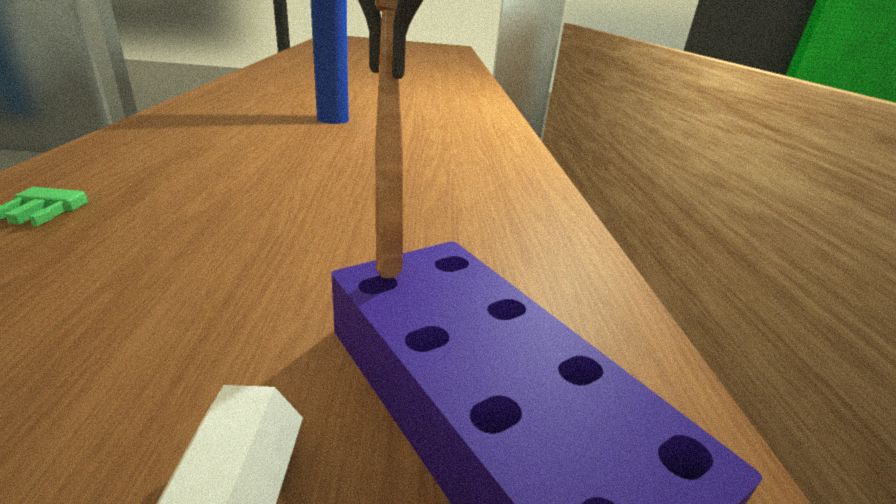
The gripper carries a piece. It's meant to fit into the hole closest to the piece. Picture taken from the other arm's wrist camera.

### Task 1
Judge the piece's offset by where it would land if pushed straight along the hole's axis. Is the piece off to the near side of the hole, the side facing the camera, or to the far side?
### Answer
far
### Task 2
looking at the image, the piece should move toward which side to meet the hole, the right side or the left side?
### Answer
the left side
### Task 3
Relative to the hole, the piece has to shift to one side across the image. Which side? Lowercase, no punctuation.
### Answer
left
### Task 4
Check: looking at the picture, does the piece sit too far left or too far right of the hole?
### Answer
Too far right
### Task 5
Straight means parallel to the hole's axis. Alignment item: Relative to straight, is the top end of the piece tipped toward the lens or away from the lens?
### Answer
The top end is tipped 18.7° away from the lens.
